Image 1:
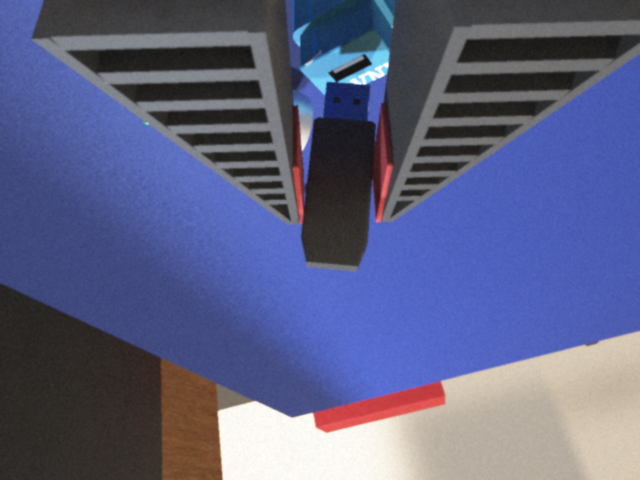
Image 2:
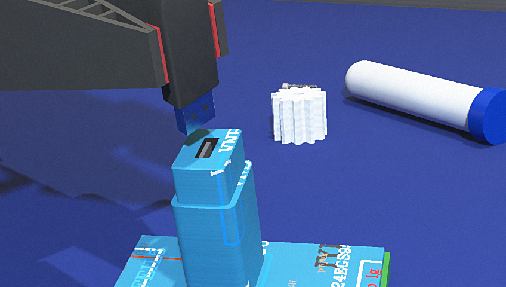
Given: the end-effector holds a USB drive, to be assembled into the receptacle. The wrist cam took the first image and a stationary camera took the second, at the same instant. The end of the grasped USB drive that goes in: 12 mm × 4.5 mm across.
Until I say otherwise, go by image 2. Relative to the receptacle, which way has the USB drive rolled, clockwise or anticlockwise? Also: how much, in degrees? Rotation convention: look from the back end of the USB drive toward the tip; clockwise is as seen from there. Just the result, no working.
Clockwise, 33°
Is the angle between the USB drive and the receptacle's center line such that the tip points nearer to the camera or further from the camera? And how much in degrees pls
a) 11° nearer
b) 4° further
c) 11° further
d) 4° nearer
c
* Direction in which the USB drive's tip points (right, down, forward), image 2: [0.08, 0.74, 0.66]
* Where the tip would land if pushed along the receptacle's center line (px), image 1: (346, 63)
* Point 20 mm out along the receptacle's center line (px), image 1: (353, 124)
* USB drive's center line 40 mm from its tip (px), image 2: (178, 11)
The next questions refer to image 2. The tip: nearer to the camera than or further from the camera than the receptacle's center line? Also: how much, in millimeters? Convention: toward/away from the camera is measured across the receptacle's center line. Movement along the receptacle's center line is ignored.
Further, 1 mm
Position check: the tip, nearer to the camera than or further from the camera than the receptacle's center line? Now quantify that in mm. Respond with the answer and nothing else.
Further, 1 mm
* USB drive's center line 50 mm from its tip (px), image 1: (332, 264)
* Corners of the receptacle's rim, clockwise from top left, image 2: (205, 137), (219, 137), (209, 158), (194, 157)
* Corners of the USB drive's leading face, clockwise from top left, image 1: (326, 80), (370, 84), (369, 93), (326, 90)
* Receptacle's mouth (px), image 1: (350, 68)
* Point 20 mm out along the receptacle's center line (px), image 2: (198, 90)
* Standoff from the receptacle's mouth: 9 mm
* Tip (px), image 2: (197, 123)
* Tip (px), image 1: (348, 87)
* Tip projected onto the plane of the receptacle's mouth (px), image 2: (200, 147)
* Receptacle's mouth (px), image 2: (207, 147)
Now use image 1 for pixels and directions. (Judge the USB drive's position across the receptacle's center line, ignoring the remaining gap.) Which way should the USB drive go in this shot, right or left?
It should go right.
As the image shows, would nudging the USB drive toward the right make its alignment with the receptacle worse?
No
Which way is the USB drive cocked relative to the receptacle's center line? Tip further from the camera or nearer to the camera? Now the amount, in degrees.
Nearer, 8°
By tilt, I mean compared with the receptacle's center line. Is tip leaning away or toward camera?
toward
